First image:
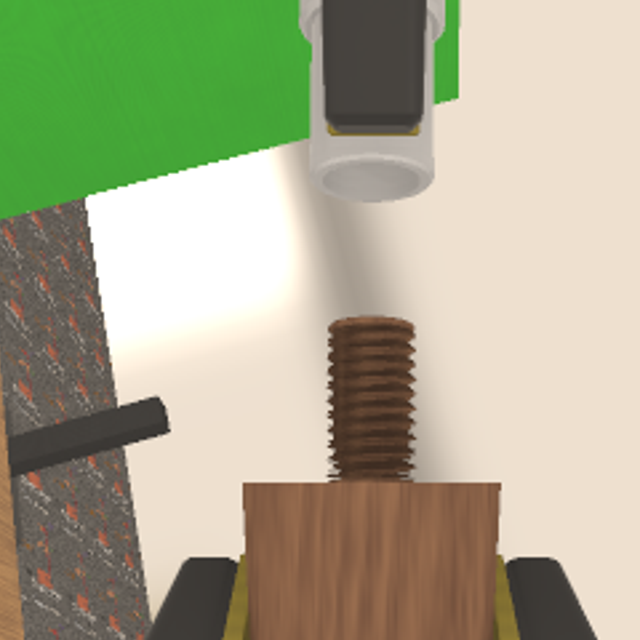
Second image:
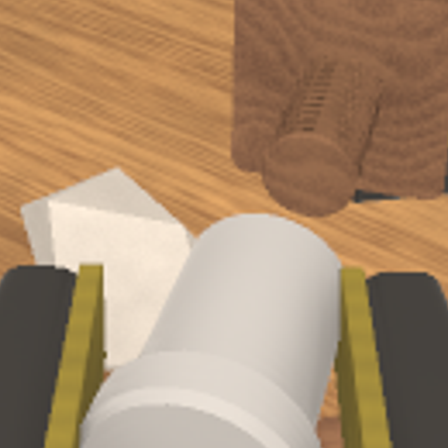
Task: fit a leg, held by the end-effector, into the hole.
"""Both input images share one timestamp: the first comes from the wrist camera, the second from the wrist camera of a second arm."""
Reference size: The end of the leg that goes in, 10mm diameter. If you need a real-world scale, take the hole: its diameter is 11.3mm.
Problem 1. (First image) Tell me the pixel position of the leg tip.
[371, 325]
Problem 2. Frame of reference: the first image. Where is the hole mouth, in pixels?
[371, 181]
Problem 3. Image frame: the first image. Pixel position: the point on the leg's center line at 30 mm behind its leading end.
[371, 606]
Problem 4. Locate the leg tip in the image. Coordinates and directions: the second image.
[307, 177]
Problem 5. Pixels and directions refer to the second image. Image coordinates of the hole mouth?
[268, 281]
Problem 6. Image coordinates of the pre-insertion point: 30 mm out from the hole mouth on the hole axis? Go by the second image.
[332, 112]
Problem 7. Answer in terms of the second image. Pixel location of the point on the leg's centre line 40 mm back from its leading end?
[371, 10]
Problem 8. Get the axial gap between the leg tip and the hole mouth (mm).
16.8 mm
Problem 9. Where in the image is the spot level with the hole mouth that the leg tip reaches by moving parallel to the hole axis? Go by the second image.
[268, 281]
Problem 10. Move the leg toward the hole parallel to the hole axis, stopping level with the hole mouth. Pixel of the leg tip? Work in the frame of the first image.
[371, 181]
